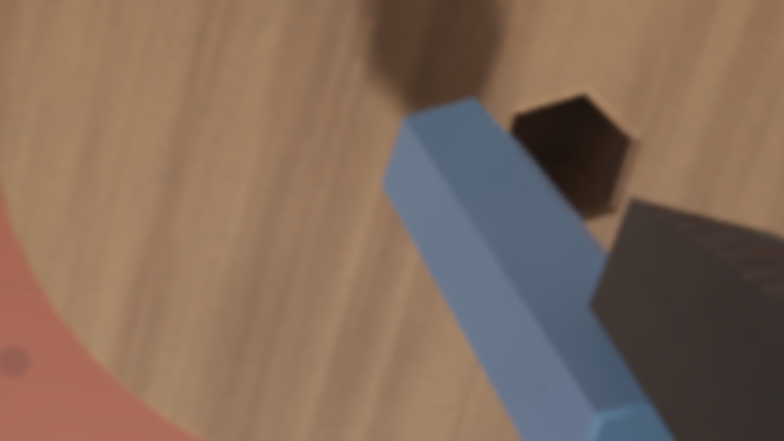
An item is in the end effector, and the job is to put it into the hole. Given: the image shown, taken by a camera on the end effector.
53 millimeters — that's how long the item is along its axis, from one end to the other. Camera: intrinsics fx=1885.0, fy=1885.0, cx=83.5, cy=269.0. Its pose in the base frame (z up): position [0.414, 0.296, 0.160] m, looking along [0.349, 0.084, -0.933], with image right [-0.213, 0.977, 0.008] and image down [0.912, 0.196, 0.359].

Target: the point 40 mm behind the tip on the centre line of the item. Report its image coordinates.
(595, 378)

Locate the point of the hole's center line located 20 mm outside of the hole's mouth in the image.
(633, 247)

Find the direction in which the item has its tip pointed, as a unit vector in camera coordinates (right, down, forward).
[-0.03, -0.37, 0.93]

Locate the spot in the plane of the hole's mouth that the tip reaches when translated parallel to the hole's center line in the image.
(437, 143)

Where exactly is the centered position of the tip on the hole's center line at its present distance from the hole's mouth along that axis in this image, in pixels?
(581, 182)

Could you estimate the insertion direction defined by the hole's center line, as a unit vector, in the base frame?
[0.00, 0.00, -1.00]

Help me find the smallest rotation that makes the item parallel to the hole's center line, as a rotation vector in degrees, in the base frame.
[1, 0, 0]

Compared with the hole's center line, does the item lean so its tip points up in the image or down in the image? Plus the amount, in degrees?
Up, 0.5°

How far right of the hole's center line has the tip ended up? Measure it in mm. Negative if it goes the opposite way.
-10.4

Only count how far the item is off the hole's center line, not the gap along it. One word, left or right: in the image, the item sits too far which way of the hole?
left

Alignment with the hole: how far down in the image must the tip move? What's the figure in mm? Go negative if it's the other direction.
1.5

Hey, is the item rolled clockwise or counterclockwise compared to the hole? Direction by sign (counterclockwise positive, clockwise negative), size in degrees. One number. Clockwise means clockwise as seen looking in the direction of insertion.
-2.3

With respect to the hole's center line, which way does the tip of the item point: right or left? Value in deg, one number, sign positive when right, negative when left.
-1.4

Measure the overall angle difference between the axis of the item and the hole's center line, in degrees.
1.4°
